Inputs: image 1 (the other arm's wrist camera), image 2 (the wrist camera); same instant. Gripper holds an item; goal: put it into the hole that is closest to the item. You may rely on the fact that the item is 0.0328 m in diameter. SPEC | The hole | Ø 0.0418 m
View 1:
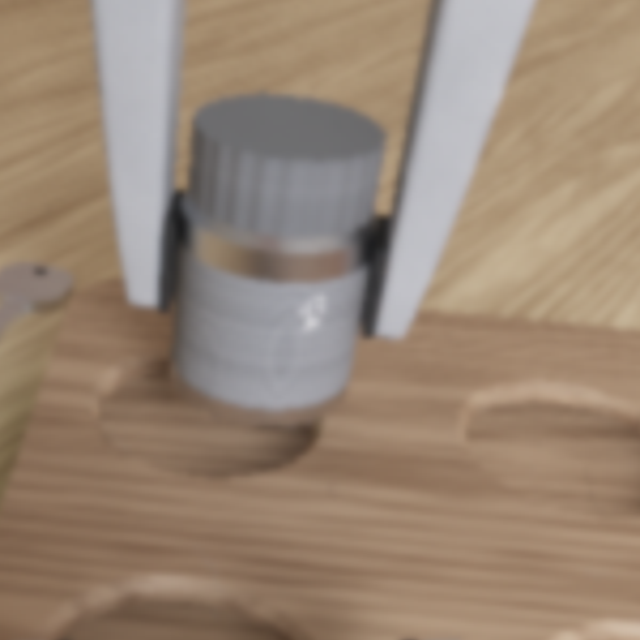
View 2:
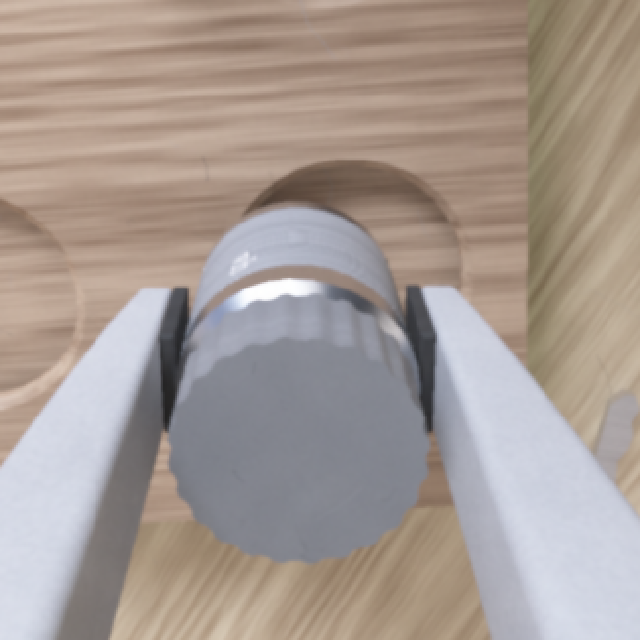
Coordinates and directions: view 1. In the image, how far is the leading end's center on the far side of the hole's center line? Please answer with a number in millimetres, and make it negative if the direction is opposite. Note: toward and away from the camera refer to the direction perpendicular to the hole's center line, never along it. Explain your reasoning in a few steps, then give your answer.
View 1: leading end at (257, 385), hole at (206, 407)
View 2: leading end at (296, 287), hole at (347, 278)
Let g be the gap along the axis, d the offset away from view 1's camera, and s the offset to the right in view 1
s ≈ 9.2 mm
In view 1 it looks 4.9 mm out along the axis: 0.84 g + 0.54 d - 0.01 s = 4.9
In view 2 it looks 0.3 mm out along the axis: 0.4 g + 0.91 d - 0.09 s = 0.3
Solving: g = 7.2 mm, d = -1.9 mm
Answer: -1.9
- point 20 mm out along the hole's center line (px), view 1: (214, 313)
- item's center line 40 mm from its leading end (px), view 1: (283, 175)
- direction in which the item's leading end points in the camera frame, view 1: [-0.07, 0.79, 0.61]
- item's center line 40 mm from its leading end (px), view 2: (297, 417)
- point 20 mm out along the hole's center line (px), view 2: (355, 329)
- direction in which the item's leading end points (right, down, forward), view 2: [0.03, -0.28, 0.96]
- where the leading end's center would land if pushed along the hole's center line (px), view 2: (296, 271)
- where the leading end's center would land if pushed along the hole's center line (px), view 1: (253, 418)
